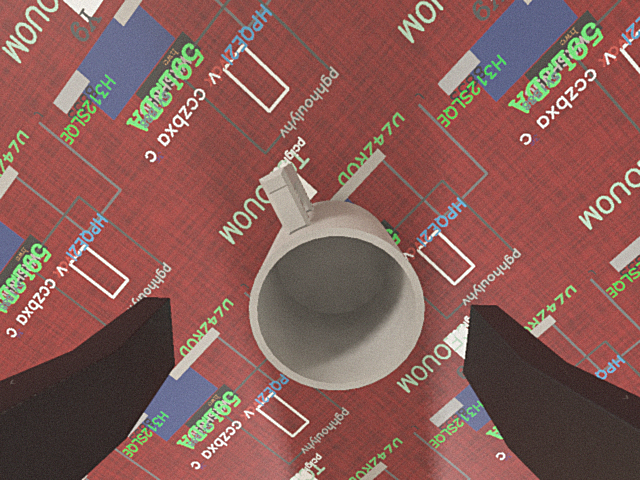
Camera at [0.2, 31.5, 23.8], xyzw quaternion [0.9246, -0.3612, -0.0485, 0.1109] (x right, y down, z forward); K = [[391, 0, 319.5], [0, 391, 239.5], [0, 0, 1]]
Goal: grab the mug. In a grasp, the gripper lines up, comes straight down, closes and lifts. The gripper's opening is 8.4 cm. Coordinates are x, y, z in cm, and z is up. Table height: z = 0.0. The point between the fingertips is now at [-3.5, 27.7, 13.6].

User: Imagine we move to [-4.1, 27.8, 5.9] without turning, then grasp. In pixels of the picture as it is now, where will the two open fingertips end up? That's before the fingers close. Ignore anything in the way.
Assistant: [221, 263] and [397, 267]

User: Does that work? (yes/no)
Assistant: no
